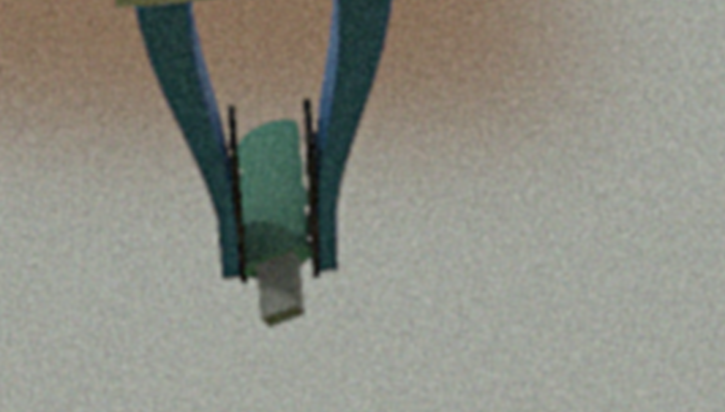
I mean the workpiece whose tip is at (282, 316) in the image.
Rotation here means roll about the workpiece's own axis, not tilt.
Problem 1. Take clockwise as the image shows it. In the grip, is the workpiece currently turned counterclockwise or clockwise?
Counterclockwise
